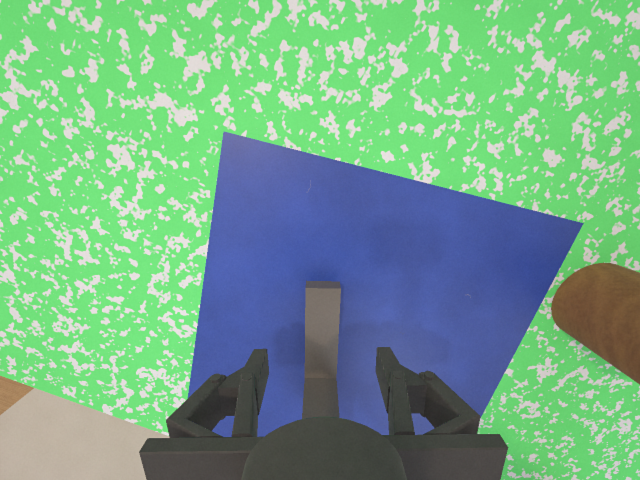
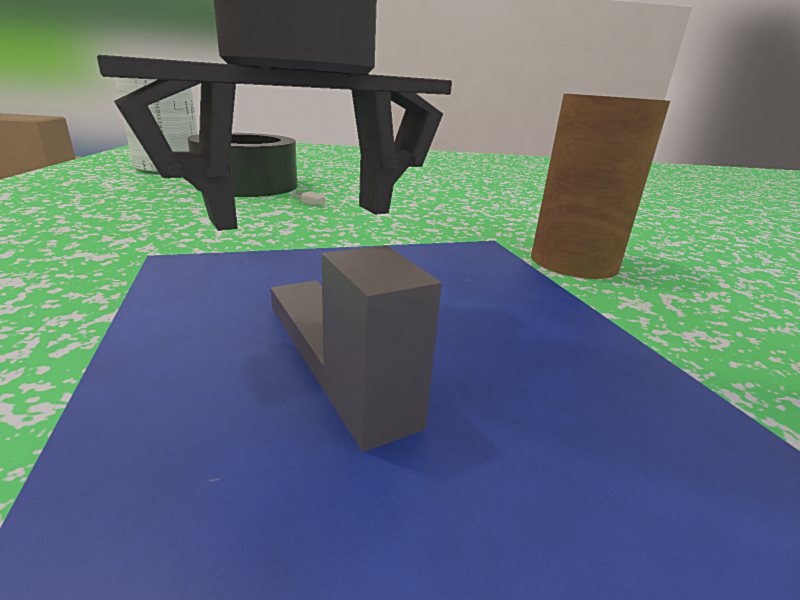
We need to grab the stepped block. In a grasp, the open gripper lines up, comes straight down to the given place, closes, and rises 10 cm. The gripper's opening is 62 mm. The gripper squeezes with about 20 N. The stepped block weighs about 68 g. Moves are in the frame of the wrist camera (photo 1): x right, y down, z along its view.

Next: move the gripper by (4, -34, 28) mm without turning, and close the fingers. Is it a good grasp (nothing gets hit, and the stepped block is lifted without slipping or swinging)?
No
